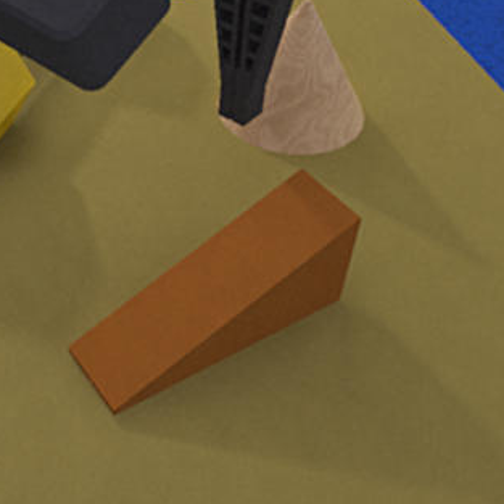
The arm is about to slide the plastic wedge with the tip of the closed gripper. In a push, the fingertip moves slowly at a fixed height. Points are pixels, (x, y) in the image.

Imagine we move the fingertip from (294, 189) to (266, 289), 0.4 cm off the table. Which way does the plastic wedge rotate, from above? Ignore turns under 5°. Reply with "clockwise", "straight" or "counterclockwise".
clockwise
